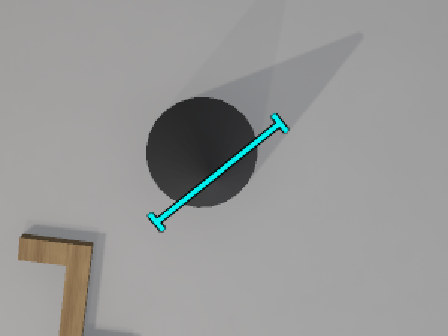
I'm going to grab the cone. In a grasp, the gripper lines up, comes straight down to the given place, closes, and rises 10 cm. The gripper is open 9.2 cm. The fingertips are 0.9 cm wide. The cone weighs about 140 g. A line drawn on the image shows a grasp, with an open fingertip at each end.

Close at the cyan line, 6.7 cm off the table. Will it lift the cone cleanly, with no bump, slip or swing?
Yes
